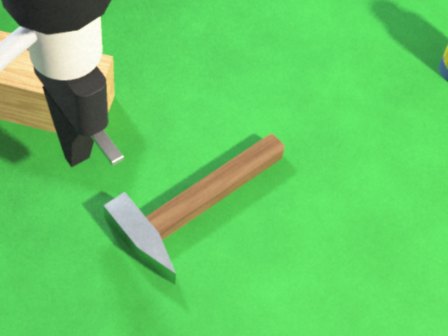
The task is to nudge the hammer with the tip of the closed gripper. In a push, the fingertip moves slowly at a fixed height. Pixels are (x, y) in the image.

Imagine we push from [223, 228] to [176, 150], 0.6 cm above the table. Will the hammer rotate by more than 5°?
Yes.
